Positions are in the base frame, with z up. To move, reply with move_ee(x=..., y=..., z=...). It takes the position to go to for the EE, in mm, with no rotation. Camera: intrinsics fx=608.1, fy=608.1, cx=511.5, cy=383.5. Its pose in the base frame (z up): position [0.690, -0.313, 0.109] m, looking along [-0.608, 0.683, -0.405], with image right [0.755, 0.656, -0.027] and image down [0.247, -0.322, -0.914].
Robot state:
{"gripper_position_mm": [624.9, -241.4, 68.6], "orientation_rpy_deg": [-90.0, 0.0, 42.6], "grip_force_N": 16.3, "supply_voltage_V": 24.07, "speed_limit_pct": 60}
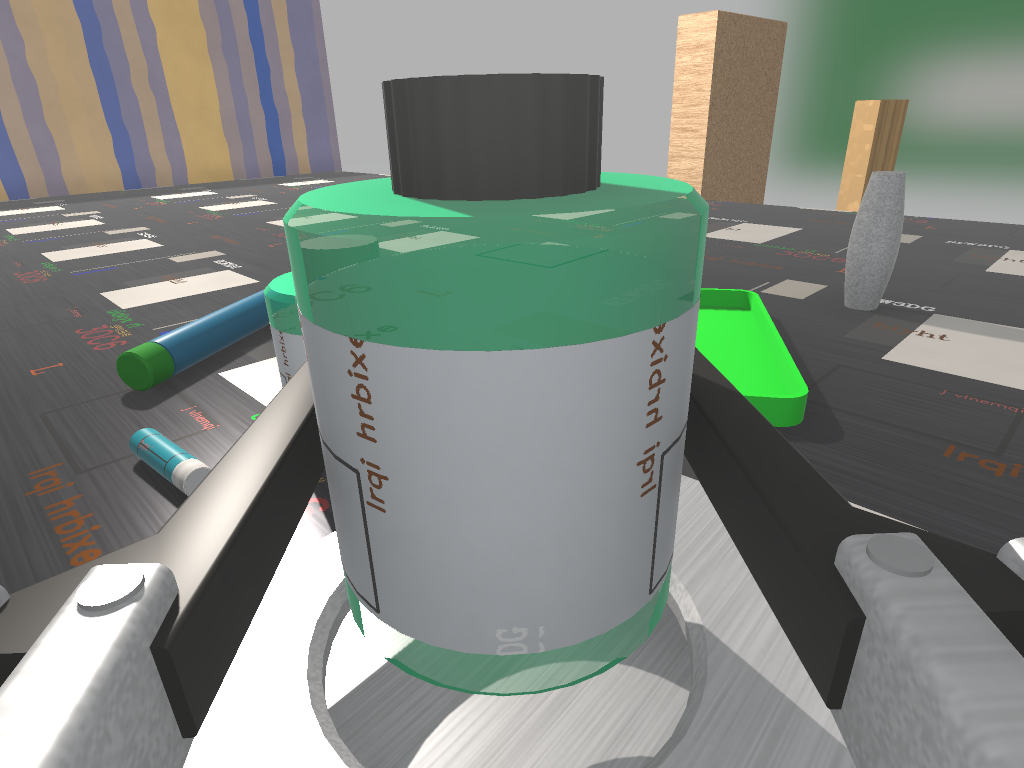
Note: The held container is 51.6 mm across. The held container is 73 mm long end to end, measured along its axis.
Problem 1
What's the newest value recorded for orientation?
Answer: [-90.0, 0.0, 42.6]
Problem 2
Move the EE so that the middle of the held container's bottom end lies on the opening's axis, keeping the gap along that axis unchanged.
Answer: move_ee(x=625.5, y=-243.0, z=68.6)
